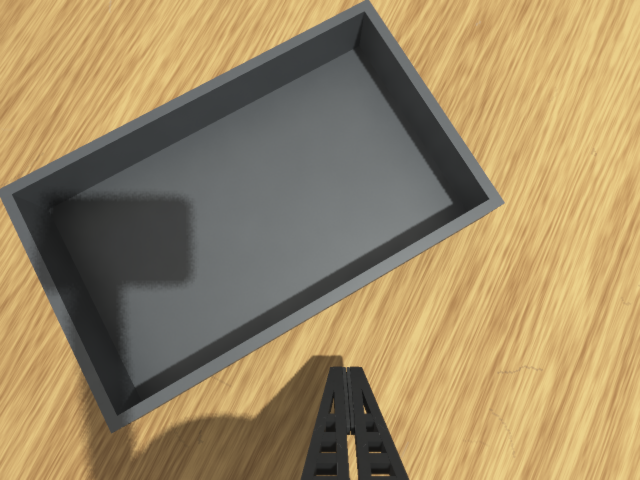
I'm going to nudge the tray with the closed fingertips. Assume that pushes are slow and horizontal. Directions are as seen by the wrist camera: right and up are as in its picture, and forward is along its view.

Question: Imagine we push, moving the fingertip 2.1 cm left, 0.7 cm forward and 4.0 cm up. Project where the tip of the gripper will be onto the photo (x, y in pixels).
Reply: (287, 256)

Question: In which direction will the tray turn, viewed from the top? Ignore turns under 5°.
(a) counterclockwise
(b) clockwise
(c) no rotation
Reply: c
